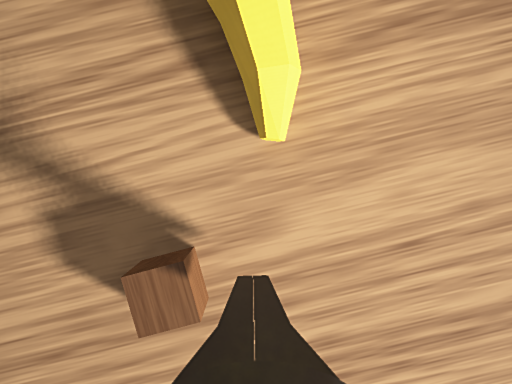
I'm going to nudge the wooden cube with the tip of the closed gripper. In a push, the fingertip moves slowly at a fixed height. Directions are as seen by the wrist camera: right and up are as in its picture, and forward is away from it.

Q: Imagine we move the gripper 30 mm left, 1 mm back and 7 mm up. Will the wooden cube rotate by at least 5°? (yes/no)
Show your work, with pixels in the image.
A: The push goes from [253, 278] to [184, 264].
In the image, it goes mostly left.
The center of mass is at [168, 288]. Projected to the push's height, it's at [166, 292].
The push's line passes above the center of mass.
Pushing left, above the center of mass, turns it counterclockwise.
Answer: yes
